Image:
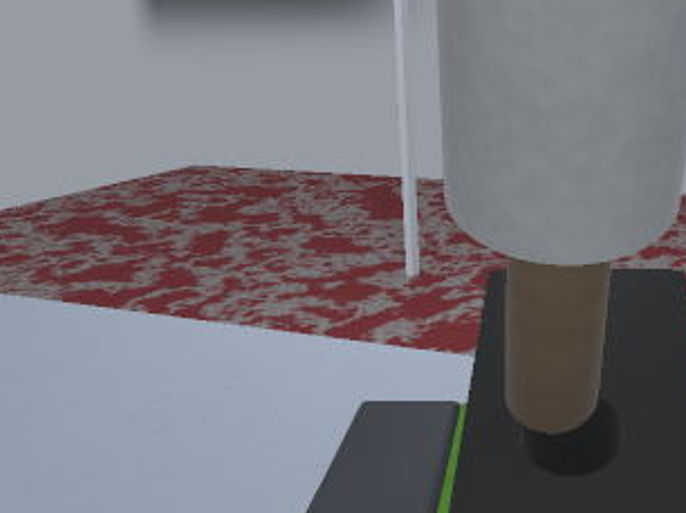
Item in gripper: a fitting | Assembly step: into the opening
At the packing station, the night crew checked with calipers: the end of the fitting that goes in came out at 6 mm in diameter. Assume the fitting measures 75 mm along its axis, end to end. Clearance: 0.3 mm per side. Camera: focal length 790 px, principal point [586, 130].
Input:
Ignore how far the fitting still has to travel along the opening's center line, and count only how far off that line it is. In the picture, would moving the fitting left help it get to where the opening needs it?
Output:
No
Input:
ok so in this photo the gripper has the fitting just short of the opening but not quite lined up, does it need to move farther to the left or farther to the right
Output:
farther to the right
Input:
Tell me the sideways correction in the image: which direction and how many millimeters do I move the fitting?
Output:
Right, 1.3 mm
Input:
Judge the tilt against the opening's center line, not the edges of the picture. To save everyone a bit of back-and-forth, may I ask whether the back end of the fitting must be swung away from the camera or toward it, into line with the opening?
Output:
Away
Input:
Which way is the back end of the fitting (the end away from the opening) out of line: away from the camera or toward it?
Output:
Toward it
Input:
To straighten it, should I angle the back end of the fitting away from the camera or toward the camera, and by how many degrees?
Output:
Away from the camera, 2 degrees
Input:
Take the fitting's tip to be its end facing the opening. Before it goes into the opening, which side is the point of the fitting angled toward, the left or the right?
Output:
It's angled toward the left.
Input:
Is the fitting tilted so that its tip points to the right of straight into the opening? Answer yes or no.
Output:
no
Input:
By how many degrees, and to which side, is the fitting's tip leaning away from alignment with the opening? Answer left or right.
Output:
3 degrees, left
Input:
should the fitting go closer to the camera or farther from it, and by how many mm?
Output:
closer to the camera, 1.0 mm
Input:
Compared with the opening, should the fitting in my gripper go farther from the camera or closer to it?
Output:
It should go closer to the camera.
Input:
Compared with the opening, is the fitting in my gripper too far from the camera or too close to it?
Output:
It's too far from the camera.
